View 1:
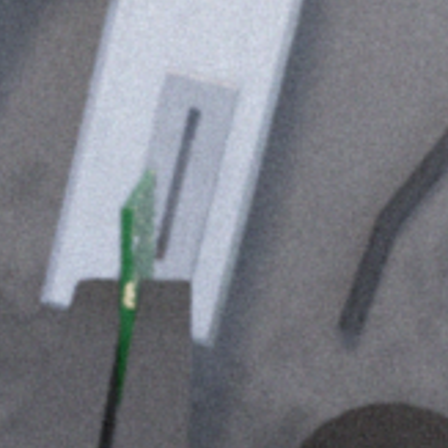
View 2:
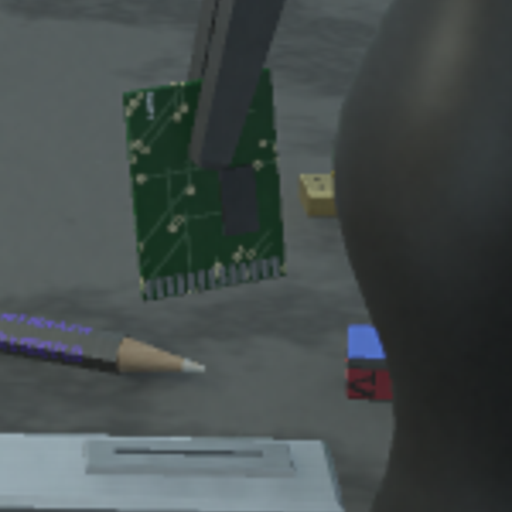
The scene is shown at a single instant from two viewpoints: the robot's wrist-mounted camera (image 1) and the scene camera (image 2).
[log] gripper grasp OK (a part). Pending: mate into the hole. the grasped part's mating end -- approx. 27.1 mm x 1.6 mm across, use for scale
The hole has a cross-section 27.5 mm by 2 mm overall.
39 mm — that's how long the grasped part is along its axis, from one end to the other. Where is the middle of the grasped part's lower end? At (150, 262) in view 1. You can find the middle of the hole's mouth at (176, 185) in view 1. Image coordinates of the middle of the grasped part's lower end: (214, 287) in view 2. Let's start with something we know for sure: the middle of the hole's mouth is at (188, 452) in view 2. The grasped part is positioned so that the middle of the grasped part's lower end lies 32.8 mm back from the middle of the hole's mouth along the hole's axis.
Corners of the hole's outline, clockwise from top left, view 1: (189, 106), (201, 109), (163, 263), (152, 260)
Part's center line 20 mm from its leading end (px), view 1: (139, 290)
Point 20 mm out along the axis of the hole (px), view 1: (164, 217)
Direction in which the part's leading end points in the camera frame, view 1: [0.00, -0.02, 1.00]
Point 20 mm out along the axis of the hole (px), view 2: (193, 352)
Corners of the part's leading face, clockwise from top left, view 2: (141, 299), (283, 273), (286, 276), (144, 302)
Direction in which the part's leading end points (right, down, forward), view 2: [0.11, 0.93, 0.35]
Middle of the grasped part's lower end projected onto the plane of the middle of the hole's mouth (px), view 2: (205, 453)
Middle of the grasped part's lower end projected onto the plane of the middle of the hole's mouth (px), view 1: (171, 203)
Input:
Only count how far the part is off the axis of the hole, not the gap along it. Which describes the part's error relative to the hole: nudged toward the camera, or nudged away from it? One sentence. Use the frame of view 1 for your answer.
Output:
It's nudged away from the camera.
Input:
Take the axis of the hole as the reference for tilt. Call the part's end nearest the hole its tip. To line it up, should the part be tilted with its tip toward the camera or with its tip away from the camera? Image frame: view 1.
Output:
Tilt it 7° with its tip toward the camera.
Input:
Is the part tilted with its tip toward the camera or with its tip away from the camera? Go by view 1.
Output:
It's tilted 7° with its tip away from the camera.
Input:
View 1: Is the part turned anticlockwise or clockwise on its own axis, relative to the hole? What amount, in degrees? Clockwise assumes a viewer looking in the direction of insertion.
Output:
13 deg anticlockwise
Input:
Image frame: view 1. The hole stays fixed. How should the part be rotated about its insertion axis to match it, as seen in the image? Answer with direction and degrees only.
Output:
clockwise 13 degrees
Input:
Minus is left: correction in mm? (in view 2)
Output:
-3.2 mm
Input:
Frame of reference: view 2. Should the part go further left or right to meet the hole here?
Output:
left
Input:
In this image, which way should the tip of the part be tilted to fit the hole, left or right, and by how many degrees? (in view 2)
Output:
Left, 7 degrees
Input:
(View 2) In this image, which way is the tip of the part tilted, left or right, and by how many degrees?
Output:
Right, 7 degrees
